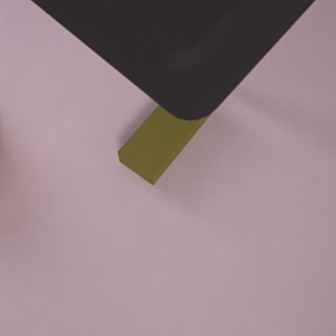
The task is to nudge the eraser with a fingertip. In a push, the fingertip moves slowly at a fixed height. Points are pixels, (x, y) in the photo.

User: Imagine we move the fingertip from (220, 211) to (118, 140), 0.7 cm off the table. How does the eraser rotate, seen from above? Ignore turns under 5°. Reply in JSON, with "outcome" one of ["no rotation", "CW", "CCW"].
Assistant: {"outcome": "CW"}
